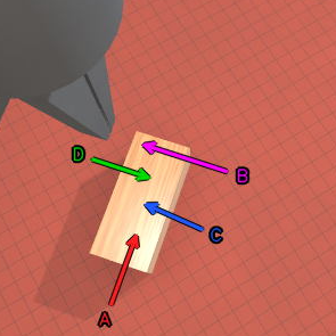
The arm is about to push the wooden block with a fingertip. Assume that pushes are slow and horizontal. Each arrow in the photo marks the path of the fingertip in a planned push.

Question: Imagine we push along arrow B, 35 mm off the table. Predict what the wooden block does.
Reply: It slides, and turns counterclockwise by about 35° (seen from above).
